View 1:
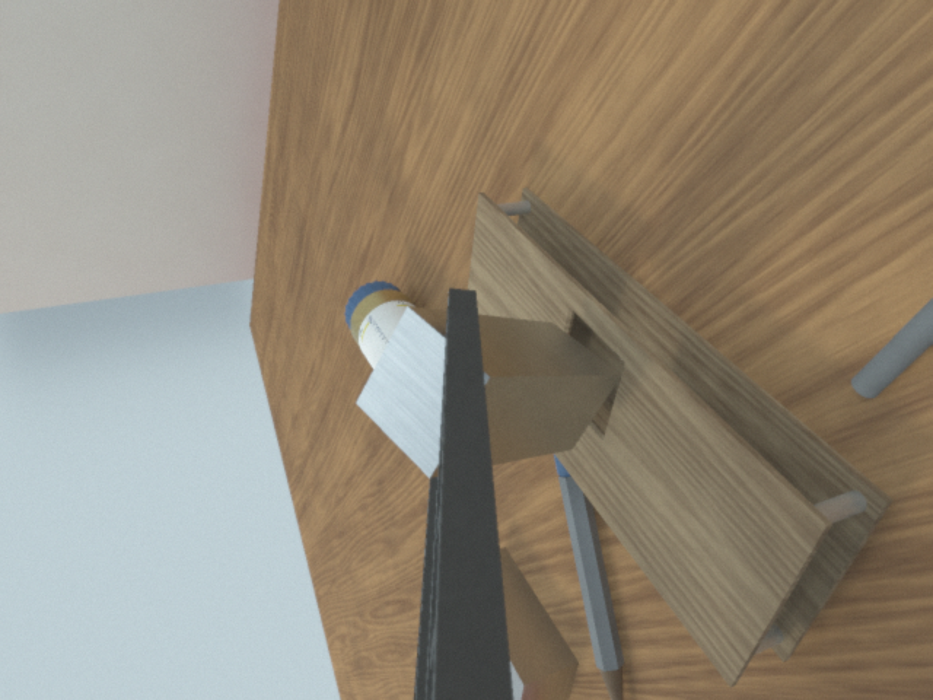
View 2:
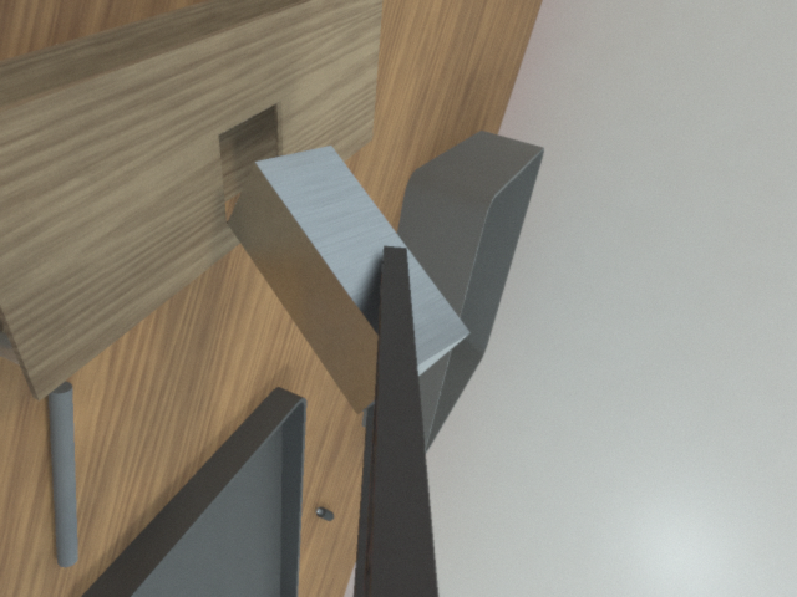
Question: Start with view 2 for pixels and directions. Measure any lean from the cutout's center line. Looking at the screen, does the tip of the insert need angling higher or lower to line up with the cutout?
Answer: Lower

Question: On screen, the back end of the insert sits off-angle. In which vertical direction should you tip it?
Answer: Up

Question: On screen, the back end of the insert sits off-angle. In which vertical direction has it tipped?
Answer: Down

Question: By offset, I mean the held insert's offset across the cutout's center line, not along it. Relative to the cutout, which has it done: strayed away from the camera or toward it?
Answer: toward

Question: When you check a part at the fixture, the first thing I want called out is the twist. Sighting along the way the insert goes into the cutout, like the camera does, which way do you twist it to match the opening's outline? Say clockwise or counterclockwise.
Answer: counterclockwise

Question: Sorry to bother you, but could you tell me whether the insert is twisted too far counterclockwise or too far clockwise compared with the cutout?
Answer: Clockwise

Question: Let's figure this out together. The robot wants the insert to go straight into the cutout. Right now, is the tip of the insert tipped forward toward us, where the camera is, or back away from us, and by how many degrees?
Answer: Back away from us, 2 degrees.

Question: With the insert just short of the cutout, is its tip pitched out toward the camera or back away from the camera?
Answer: Back away from the camera

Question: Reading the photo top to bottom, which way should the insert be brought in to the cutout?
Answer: Toward the top
